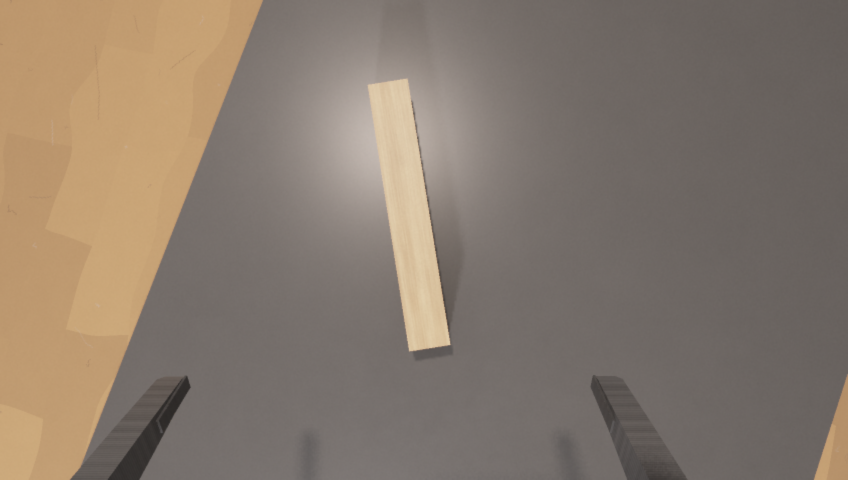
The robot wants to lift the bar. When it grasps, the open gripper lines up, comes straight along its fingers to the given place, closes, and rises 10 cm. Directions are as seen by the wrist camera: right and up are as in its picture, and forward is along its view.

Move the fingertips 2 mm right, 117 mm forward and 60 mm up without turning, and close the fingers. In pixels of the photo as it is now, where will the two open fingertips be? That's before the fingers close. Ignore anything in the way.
(305, 196) and (513, 195)

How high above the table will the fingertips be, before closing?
18 mm

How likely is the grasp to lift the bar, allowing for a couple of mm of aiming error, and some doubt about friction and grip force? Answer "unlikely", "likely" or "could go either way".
likely

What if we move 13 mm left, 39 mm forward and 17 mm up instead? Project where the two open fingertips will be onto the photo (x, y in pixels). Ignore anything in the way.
(207, 299) and (515, 298)

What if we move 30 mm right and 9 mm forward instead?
(311, 371) and (687, 371)
